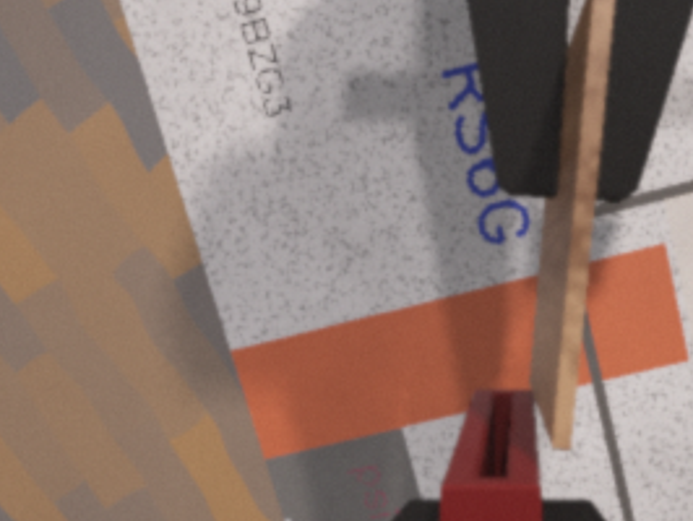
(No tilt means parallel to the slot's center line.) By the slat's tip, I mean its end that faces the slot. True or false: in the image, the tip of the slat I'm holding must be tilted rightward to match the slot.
True
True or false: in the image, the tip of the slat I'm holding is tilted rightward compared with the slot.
False
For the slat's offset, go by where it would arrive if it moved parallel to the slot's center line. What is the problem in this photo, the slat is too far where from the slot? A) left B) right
B
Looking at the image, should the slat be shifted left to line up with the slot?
Yes
